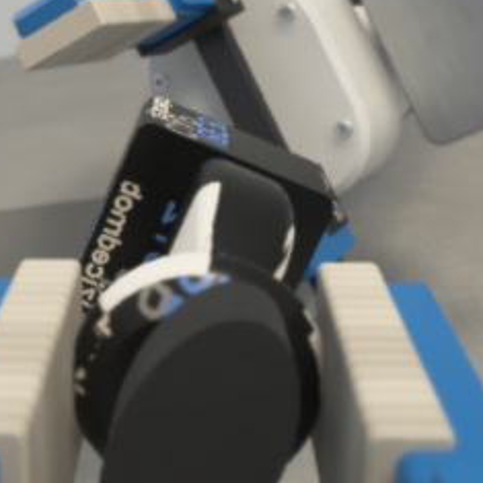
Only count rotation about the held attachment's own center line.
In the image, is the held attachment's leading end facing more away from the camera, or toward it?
away
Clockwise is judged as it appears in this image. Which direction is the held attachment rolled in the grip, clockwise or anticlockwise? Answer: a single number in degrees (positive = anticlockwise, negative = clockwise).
-23
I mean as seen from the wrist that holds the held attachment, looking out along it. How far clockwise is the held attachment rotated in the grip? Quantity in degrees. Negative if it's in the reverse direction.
23
